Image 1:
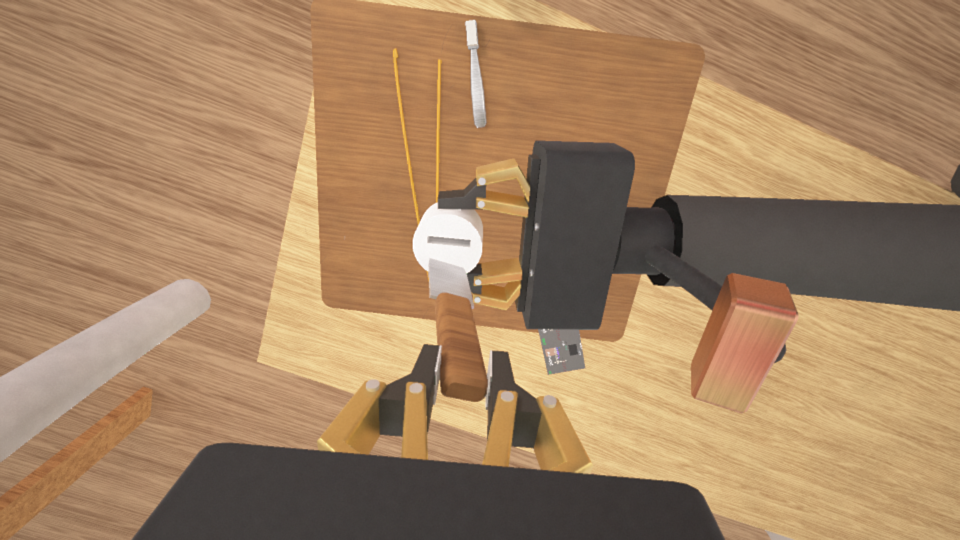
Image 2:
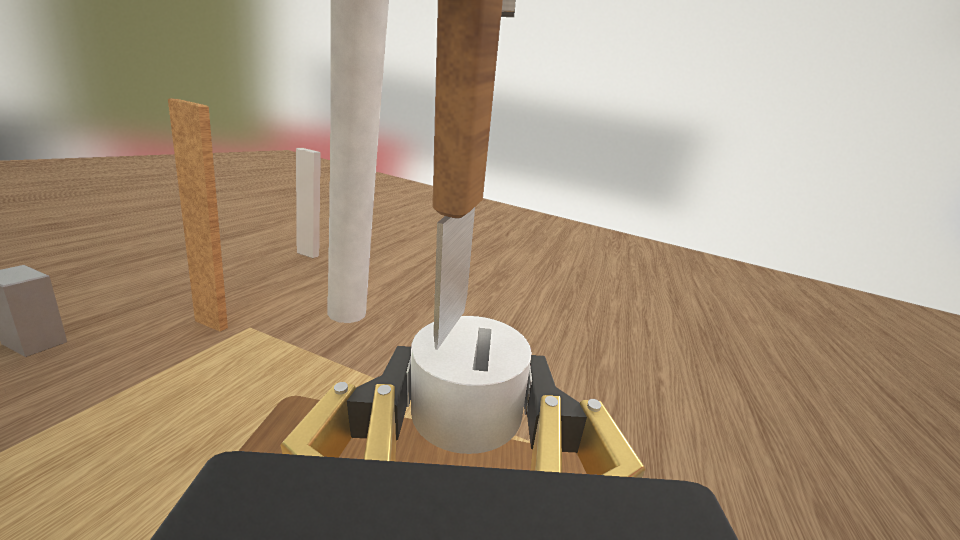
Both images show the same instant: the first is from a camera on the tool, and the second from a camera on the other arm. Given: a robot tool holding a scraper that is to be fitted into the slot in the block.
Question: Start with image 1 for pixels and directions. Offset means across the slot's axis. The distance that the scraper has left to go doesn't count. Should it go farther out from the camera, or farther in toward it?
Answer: Farther in toward the camera, 12.9 mm.
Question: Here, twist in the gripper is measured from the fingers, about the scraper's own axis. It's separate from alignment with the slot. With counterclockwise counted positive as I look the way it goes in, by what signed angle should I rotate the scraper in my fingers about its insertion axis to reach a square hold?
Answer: 16°
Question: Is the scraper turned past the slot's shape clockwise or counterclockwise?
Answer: clockwise
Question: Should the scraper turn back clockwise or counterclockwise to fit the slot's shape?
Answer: counterclockwise
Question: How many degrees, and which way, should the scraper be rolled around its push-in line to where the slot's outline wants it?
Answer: 16° counterclockwise.
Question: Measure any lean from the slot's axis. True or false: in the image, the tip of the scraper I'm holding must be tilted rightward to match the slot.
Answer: True
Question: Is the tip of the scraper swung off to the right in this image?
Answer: No.
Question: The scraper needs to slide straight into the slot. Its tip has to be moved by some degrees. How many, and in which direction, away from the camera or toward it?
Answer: 3 degrees, toward the camera.
